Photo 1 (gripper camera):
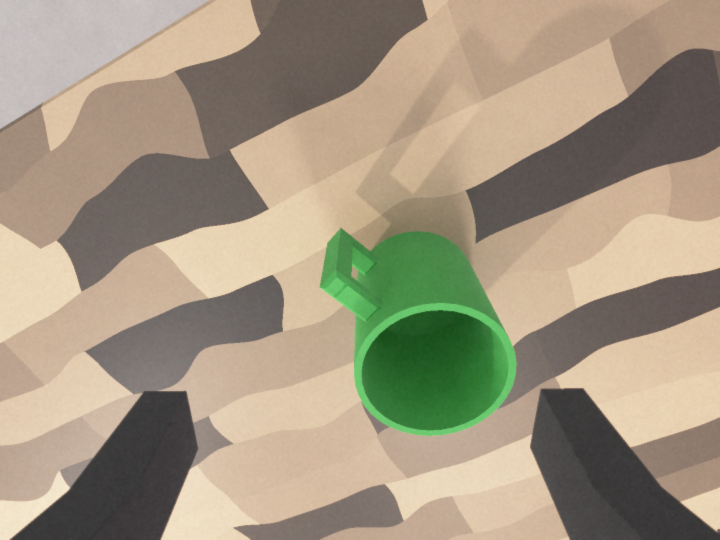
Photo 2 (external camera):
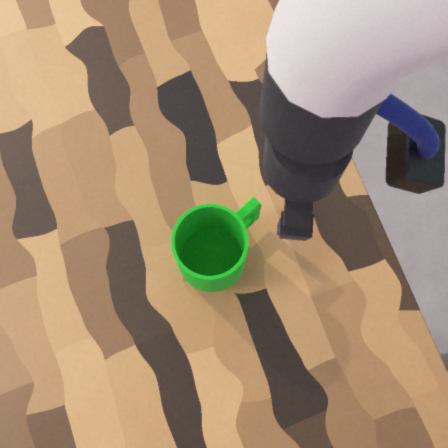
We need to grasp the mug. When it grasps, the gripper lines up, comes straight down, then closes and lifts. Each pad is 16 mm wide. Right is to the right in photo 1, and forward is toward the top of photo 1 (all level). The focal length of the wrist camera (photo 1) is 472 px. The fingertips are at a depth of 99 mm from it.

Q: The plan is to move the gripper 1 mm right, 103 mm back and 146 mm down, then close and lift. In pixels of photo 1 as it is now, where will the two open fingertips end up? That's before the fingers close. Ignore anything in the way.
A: (301, 382) and (425, 381)

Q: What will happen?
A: A finger hits the mug on the way in.
